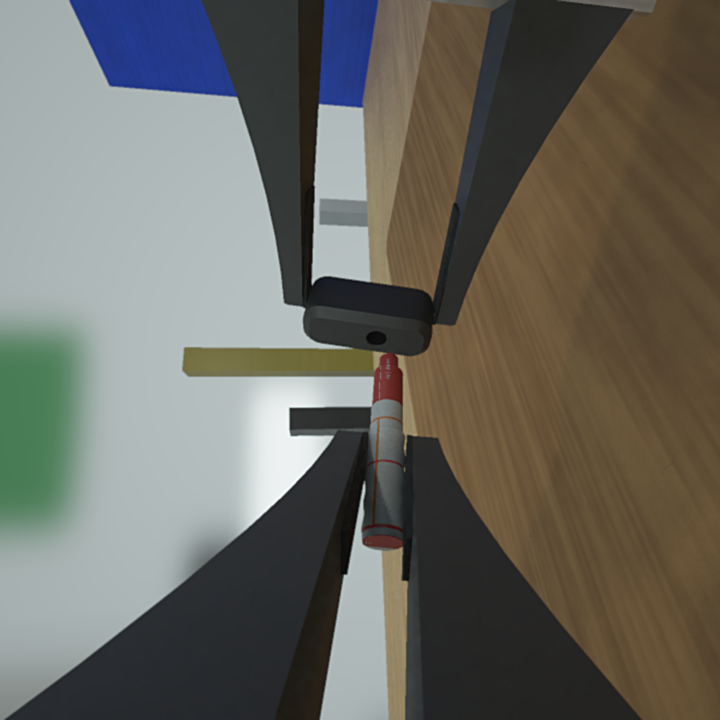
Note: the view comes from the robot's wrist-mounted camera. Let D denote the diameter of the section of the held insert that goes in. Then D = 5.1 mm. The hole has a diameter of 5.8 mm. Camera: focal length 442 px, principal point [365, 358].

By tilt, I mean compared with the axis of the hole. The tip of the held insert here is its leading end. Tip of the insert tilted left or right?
Left

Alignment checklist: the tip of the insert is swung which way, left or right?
left

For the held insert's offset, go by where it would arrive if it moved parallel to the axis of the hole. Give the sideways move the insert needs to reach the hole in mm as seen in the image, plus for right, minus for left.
-4.0 mm

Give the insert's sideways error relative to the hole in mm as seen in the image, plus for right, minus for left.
+4.0 mm

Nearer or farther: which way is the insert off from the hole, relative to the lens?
Nearer

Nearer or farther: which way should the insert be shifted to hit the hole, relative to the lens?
Farther
